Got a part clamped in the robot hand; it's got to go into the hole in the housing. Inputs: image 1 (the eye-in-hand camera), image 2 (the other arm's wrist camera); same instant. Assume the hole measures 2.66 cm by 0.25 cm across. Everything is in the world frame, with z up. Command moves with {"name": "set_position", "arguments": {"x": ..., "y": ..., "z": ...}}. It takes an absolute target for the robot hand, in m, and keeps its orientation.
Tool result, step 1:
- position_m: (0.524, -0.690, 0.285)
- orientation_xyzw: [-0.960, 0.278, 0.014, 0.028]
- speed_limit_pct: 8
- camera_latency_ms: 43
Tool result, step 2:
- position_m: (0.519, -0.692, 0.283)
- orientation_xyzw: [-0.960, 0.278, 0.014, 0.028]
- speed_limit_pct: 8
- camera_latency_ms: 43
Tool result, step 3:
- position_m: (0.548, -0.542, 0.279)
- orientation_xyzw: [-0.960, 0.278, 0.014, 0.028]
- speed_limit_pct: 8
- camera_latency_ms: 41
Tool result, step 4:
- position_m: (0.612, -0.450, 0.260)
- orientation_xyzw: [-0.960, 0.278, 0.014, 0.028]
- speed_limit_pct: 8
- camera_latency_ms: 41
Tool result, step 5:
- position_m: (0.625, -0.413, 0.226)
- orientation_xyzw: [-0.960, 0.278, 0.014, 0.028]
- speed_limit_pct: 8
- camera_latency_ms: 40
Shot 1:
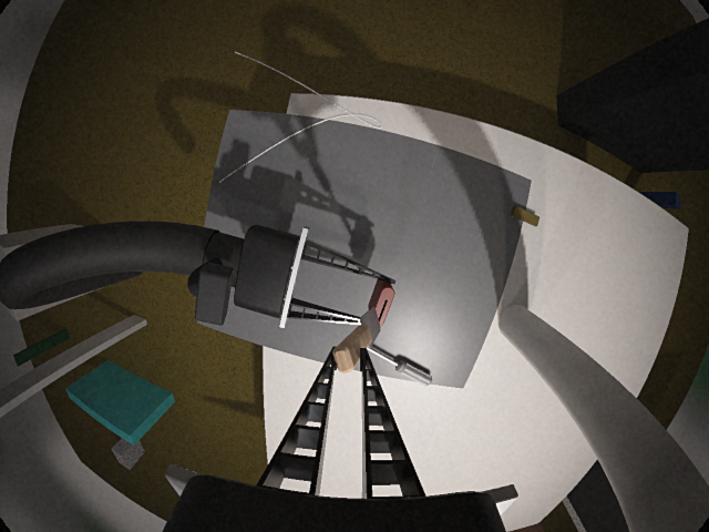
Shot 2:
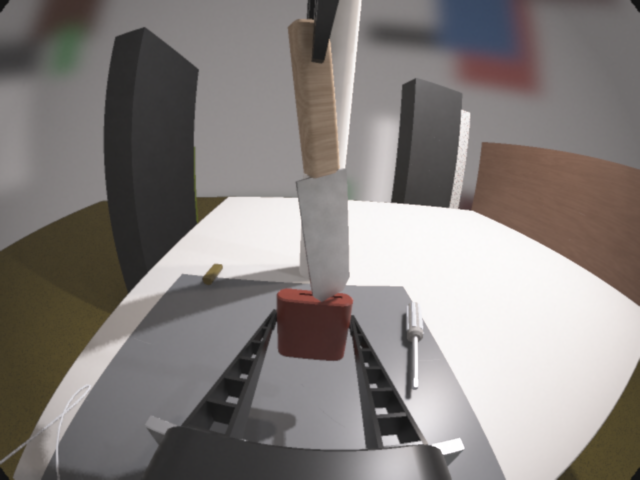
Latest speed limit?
8%
